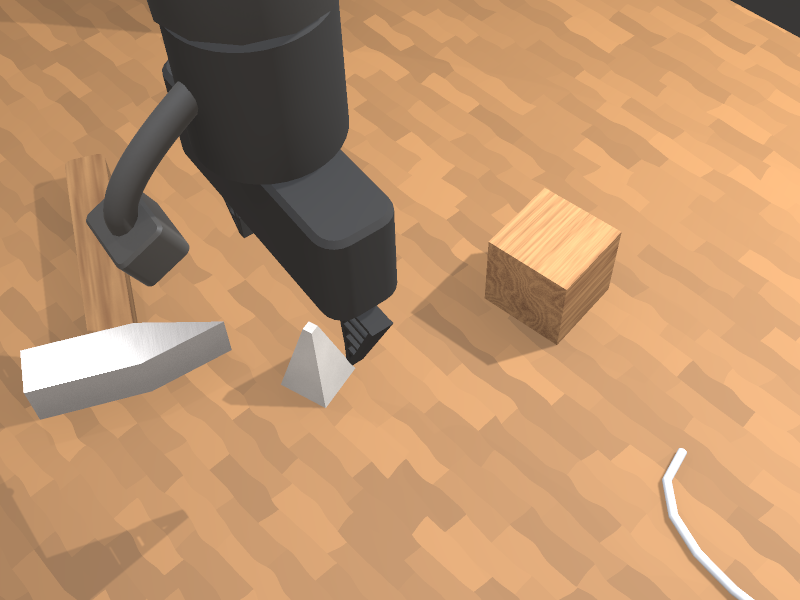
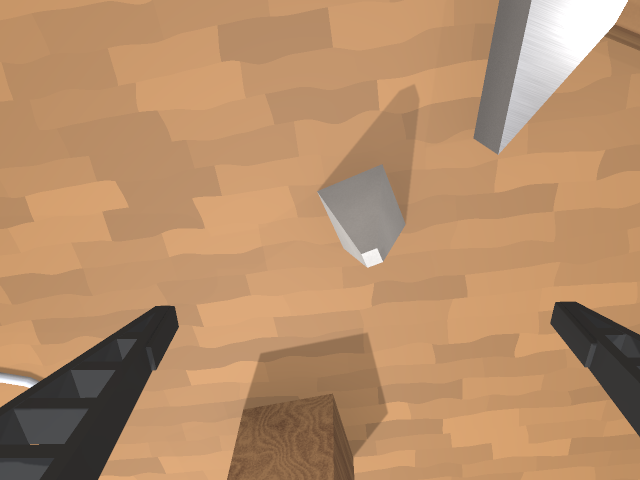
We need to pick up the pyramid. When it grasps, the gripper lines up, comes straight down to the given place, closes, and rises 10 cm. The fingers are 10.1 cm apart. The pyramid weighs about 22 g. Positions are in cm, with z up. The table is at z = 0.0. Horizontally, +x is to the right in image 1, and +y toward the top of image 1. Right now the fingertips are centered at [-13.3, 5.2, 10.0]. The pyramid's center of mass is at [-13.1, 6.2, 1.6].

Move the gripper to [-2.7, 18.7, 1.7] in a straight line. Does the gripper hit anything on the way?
Yes
